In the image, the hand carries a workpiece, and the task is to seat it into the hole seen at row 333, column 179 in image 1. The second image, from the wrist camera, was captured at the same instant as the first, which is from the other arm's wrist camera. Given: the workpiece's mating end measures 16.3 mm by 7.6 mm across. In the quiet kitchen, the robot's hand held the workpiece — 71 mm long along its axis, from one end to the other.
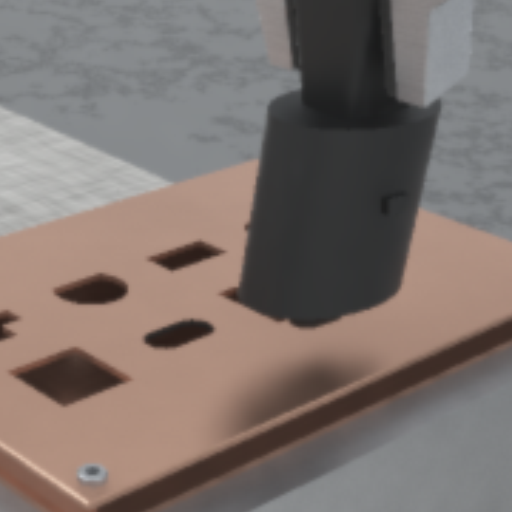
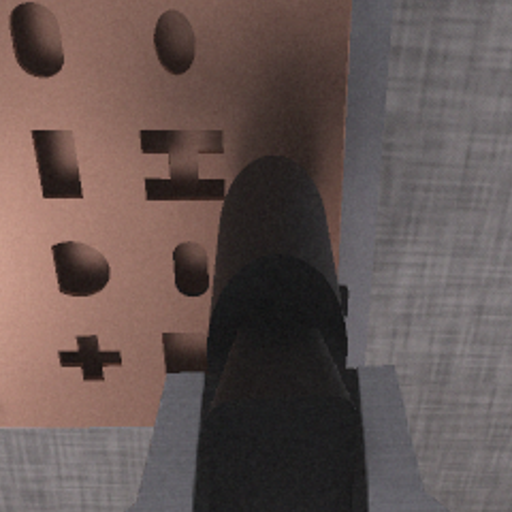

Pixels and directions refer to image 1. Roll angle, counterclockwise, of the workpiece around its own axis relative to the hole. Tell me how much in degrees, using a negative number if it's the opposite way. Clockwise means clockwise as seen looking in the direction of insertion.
0
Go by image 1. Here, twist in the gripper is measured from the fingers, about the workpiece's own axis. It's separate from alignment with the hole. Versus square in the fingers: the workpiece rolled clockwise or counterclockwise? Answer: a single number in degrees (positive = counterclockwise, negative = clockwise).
-2
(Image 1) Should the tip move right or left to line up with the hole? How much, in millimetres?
left, 27 mm
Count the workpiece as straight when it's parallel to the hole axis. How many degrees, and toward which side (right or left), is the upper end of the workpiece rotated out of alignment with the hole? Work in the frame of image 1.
4° to the right
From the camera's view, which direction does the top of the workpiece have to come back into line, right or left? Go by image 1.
Left
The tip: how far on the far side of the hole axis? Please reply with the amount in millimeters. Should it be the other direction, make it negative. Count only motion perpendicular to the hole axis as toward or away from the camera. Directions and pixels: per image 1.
0
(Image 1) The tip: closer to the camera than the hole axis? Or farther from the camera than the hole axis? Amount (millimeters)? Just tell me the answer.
0 mm
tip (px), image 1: (315, 318)
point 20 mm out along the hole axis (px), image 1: (184, 244)
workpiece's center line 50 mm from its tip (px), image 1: (361, 76)
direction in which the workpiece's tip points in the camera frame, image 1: [-0.07, 0.87, 0.49]
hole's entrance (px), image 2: (191, 269)
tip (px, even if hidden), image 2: (272, 223)
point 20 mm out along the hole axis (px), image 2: (179, 325)
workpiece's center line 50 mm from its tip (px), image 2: (278, 378)
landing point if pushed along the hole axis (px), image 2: (273, 209)
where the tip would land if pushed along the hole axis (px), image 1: (312, 345)
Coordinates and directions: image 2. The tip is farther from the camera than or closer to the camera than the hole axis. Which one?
closer
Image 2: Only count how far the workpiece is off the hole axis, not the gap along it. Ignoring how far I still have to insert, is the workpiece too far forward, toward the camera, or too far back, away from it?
It's too far forward.
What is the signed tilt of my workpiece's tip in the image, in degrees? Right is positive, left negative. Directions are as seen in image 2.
-2°
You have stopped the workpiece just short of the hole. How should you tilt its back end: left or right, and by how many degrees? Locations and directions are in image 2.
Left, 2°
